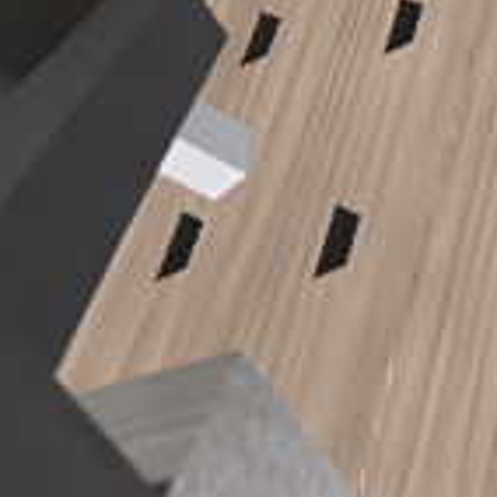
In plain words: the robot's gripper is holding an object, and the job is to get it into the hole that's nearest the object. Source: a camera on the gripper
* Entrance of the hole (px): x=339, y=240
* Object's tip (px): x=234, y=158
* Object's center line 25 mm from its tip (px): x=32, y=47
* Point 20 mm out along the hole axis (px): x=222, y=179
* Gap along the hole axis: 25.3 mm
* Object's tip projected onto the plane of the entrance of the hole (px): x=382, y=240
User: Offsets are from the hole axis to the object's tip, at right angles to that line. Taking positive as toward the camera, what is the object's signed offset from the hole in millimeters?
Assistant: +5.6 mm
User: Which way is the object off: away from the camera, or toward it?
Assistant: toward
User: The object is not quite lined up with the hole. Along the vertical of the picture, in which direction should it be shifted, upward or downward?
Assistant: Downward
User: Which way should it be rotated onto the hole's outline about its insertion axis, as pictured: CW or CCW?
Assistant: CW
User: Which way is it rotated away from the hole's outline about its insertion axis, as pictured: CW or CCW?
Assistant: CCW
